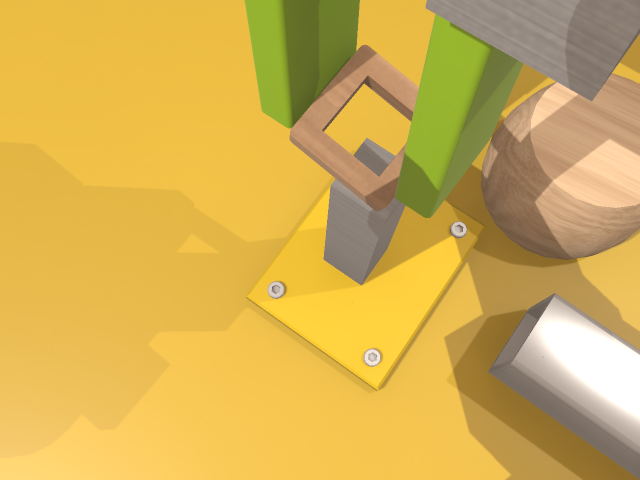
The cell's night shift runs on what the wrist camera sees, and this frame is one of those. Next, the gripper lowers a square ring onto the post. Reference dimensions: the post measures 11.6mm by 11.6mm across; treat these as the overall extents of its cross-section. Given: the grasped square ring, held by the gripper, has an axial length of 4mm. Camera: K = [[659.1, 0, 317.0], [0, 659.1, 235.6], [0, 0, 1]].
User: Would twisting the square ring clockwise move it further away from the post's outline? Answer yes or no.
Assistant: Yes
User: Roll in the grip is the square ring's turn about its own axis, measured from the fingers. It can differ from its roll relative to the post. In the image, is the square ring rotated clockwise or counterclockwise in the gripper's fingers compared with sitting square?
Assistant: clockwise
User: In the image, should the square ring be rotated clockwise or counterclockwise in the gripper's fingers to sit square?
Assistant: counterclockwise
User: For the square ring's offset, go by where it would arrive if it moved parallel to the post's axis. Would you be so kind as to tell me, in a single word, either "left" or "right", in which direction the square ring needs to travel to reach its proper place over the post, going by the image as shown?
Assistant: right
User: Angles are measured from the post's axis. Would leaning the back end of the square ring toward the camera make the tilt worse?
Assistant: Yes
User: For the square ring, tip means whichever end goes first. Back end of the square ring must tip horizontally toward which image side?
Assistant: Left
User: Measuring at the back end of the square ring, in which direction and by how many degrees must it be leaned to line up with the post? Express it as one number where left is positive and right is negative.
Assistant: +6°
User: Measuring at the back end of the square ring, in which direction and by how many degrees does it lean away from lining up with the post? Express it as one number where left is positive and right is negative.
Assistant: -6°
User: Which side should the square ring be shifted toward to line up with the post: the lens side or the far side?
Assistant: the lens side
